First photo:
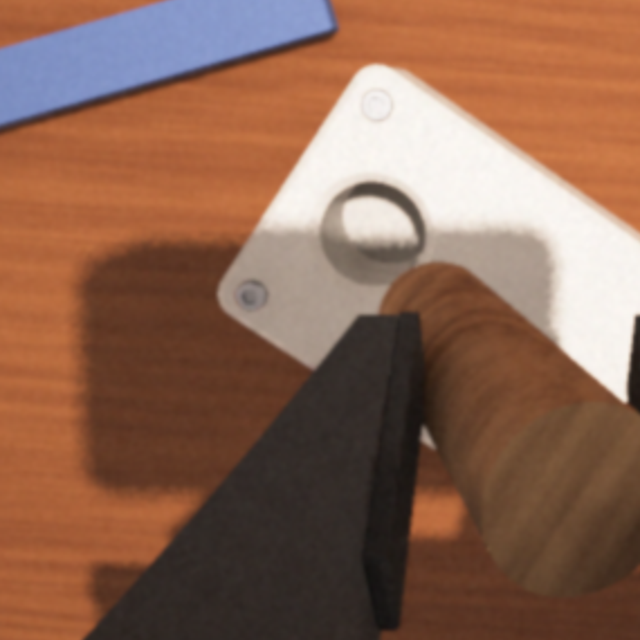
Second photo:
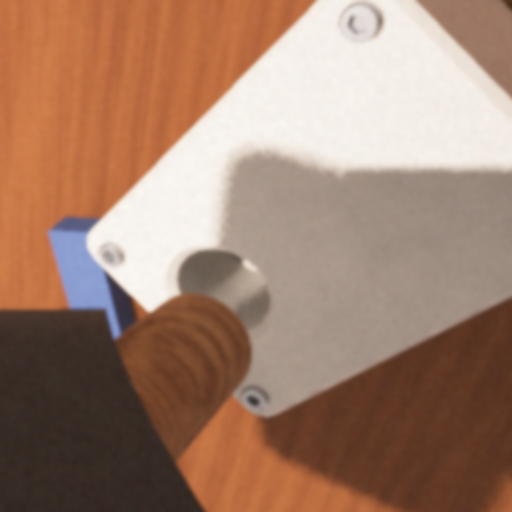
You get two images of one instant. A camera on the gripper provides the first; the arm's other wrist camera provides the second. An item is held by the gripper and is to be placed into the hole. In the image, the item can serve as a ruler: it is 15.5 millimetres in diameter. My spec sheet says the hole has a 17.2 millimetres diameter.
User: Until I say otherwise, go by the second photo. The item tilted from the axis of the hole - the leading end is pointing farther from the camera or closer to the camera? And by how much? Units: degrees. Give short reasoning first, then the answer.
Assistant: If it were straight, the item would be seen about 46° from end-on
It's seen about 30° from end-on
Its rear end leans 46 - 30 = 16° closer to the camera, so its leading end points farther from the camera
=> Farther, 16 deg
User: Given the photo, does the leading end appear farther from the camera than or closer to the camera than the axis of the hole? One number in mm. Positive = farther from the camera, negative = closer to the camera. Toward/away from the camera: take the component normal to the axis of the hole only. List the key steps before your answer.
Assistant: The second photo: leading end at (196, 346), hole at (218, 296)
The first photo: leading end at (436, 319), hole at (371, 235)
Let g be the gap along the axis, d the offset away from the second photo's camera, and s the offset to the right in the second photo
s ≈ 1.8 mm
In the second photo it looks 7.3 mm out along the axis: 0.68 g + 0.74 d - 0.01 s = 7.3
In the first photo it looks 13.8 mm across the axis (down is positive): -0.89 d + 0.45 s = 13.8
Solving: g = 26.6 mm, d = -14.6 mm
=> -14.6
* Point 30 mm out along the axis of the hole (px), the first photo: (330, 273)
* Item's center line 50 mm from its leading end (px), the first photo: (561, 475)
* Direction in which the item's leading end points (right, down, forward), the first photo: [-0.29, -0.16, 0.94]
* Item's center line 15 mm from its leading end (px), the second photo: (152, 389)
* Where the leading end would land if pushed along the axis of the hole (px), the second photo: (267, 246)
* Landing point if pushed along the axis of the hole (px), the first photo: (453, 277)
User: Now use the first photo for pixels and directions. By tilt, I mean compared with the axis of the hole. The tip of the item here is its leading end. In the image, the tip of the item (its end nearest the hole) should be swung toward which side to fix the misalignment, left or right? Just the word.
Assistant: right
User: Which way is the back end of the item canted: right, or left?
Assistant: It's canted right.
